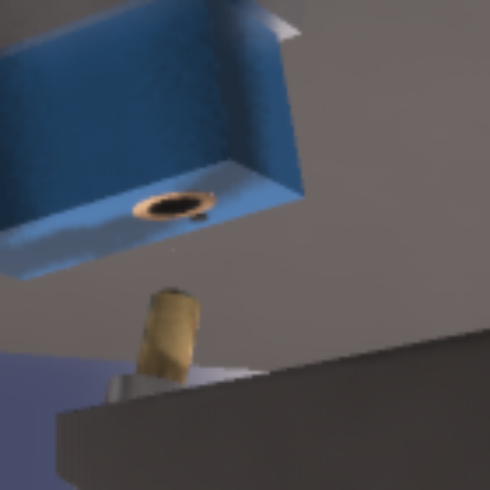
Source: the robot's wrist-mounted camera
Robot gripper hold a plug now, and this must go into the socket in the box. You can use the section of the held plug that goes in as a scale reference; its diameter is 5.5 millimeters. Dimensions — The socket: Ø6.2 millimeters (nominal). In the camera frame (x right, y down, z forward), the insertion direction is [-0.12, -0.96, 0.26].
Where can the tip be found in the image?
(177, 295)
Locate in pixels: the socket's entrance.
(174, 205)
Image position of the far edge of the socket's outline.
(175, 214)
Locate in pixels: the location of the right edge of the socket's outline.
(201, 201)
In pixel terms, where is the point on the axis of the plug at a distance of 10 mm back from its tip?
(159, 382)
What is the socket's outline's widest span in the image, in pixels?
56 px
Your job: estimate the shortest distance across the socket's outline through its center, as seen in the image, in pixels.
17 px
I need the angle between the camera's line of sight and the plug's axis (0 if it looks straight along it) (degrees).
70.9 degrees
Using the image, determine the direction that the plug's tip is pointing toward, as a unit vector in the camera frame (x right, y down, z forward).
[0.21, -0.92, 0.32]
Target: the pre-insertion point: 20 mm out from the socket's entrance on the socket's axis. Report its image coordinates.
(200, 380)
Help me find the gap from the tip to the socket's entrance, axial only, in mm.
10.9 mm
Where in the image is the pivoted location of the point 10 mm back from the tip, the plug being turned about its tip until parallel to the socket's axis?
(190, 385)
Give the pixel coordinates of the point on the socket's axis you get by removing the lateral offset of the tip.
(188, 300)
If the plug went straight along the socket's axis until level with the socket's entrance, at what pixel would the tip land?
(163, 200)
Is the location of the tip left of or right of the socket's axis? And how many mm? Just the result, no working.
Left, 1.1 mm
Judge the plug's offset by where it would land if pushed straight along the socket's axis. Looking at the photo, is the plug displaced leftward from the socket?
Yes
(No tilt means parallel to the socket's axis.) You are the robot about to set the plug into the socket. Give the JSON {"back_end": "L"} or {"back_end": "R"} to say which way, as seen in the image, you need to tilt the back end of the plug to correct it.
{"back_end": "R"}
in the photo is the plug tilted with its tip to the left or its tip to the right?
right
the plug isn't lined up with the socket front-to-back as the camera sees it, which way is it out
forward, toward the camera
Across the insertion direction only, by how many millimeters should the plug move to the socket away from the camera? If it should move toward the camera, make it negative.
+2.6 mm
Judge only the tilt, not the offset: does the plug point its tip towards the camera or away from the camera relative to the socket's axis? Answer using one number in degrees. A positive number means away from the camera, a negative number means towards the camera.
5.5
